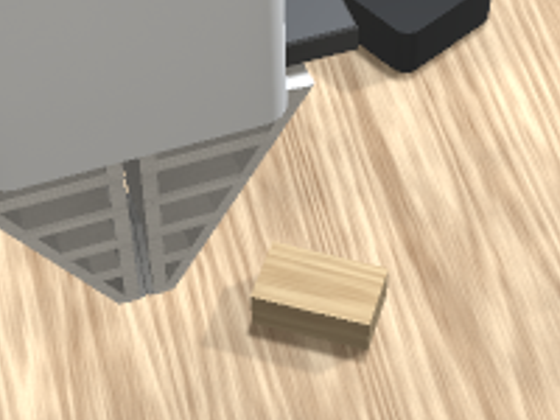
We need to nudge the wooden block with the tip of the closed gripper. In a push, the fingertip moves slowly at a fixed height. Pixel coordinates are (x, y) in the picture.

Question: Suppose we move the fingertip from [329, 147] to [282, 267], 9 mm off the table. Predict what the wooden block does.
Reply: It slides, and turns counterclockwise by about 25° (seen from above).
